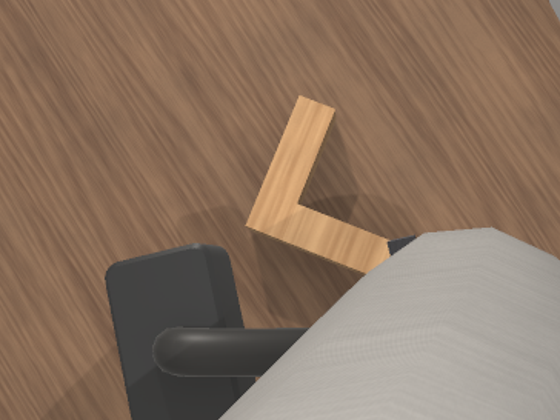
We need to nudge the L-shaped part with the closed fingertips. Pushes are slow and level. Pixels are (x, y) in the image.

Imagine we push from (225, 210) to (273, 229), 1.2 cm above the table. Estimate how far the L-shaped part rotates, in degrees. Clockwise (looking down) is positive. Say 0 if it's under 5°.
-19

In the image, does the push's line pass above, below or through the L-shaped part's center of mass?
Below it
